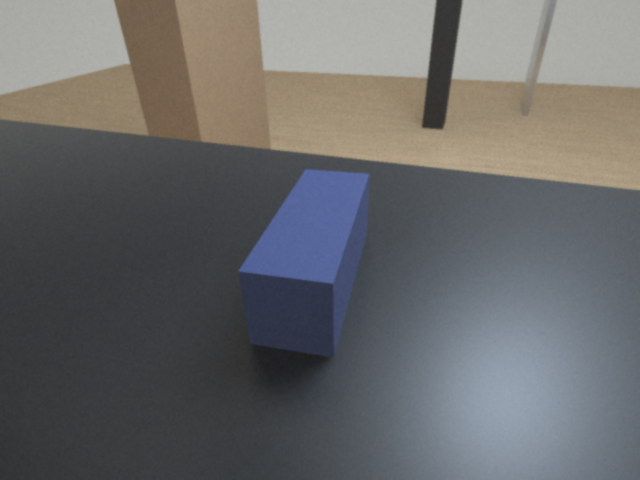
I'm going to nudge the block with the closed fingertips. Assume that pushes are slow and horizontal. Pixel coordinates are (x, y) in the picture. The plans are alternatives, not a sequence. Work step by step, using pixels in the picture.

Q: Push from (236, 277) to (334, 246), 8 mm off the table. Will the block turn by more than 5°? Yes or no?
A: Center of mass: (317, 247)
Looking along the push, its line passes 19 mm left of the center of mass.
Pushing on the left turns it clockwise.
Answer: Yes

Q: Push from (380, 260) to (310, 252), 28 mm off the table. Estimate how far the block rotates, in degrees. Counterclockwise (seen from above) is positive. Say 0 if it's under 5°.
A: Center of mass: (317, 247)
Looking along the push, its line passes 10 mm left of the center of mass.
Pushing on the left turns it clockwise.
Answer: -18
